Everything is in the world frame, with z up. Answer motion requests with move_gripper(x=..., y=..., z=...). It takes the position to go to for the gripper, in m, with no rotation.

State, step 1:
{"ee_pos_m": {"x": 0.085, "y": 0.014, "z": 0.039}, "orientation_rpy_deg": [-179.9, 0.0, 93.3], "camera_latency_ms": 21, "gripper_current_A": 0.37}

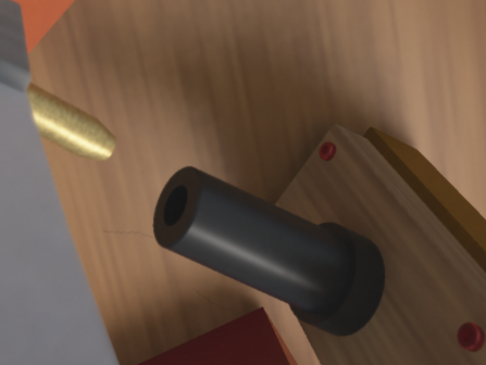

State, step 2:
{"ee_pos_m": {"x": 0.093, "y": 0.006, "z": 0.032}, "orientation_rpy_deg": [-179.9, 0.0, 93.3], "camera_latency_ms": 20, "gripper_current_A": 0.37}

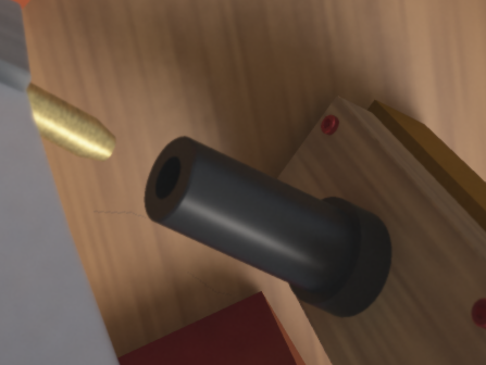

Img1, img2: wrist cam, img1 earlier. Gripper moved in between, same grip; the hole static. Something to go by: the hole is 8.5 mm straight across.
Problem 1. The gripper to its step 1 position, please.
move_gripper(x=0.085, y=0.014, z=0.039)
